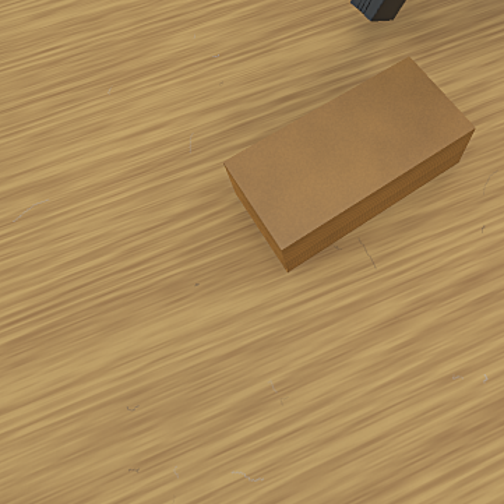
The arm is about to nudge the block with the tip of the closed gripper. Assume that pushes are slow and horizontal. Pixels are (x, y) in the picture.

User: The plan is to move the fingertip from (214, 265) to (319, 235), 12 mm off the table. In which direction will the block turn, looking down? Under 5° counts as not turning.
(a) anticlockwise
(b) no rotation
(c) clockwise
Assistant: a
